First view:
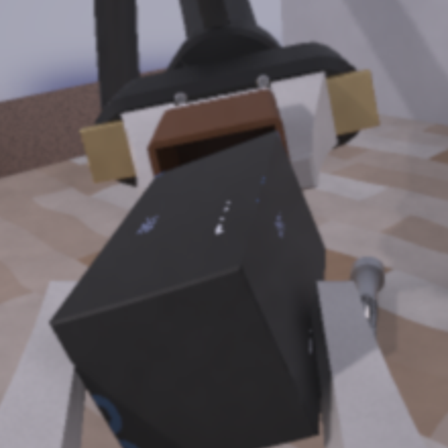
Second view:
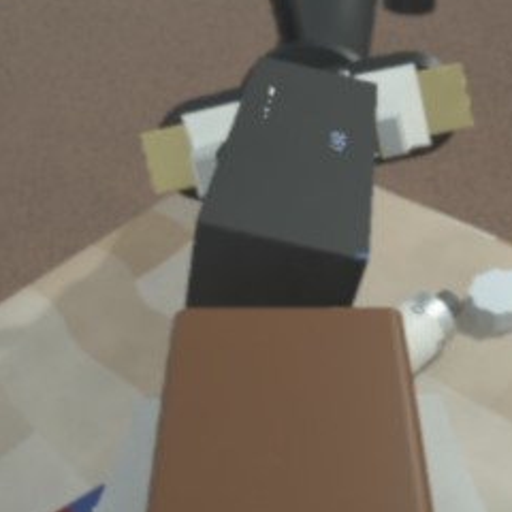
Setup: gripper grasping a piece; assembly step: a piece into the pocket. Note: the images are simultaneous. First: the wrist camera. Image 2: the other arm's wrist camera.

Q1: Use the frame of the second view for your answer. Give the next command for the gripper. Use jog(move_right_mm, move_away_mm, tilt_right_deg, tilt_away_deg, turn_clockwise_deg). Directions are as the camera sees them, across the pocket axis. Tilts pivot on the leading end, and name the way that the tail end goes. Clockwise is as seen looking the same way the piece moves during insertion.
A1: jog(4.1, 1.0, -8, 0, 11)

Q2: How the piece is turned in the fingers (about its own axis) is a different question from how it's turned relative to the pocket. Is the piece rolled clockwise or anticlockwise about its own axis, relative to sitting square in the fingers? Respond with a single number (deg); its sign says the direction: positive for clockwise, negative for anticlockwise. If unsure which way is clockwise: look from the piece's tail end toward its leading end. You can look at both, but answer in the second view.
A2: -24

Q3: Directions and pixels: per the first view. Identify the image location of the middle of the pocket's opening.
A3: [227, 193]

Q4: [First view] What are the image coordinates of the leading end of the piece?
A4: [241, 211]

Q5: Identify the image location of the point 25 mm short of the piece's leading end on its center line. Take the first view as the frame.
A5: [227, 253]

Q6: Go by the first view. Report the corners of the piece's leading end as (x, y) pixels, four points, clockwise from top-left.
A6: [158, 176], [276, 132], [323, 246], [208, 283]

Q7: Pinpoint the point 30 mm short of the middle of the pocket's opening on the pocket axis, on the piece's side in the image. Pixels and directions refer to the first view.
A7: [225, 233]

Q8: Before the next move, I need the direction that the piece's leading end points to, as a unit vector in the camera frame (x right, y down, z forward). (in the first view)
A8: [0.16, -0.22, 0.96]

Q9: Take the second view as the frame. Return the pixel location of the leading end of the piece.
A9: [267, 303]

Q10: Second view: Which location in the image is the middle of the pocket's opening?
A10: [288, 381]

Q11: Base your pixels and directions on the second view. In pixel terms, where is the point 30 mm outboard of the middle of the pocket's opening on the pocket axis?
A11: [287, 274]

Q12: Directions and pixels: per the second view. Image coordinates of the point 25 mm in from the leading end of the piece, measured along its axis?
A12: [283, 228]

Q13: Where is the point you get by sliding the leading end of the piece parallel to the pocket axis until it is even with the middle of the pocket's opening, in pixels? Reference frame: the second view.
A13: [265, 378]

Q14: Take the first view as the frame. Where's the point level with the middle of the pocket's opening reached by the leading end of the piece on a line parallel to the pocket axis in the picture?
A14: [240, 187]
